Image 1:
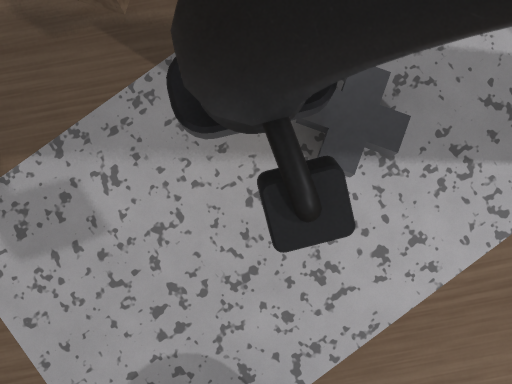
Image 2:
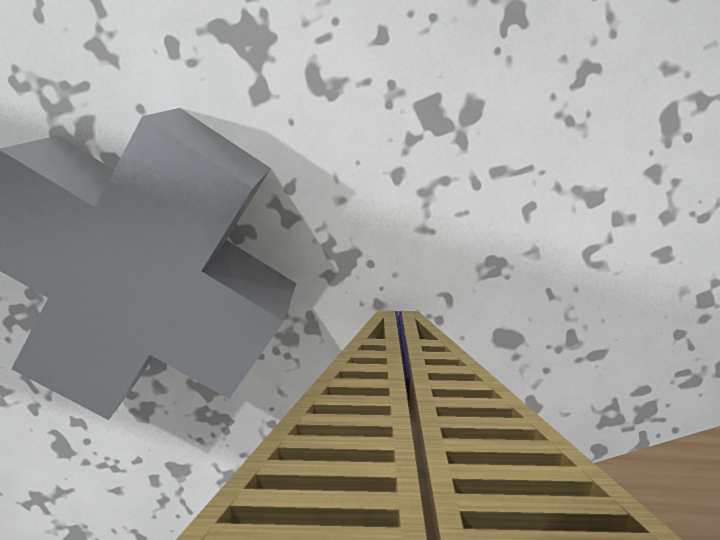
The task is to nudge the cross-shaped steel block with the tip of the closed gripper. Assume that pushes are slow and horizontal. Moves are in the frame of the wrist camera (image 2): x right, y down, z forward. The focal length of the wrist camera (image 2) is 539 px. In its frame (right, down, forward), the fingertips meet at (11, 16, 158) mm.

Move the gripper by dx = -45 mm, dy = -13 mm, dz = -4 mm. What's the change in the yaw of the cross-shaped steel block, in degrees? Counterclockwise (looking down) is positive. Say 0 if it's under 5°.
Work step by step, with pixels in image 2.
The push goes from (397, 326) to (240, 280).
In image 2, it goes mostly left.
The center of mass is at (143, 266). Projected to the push's height, it's at (154, 257).
The push's line passes through the center of mass.
Pushing left, through the center of mass, slides it with almost no turn.
Answer: 0

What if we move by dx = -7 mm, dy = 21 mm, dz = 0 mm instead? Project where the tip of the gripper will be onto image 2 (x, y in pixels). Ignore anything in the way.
(373, 397)

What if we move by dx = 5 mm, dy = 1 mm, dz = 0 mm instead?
(415, 329)

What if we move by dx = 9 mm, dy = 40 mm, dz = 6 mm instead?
(425, 457)

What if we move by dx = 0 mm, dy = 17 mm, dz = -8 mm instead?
(399, 391)
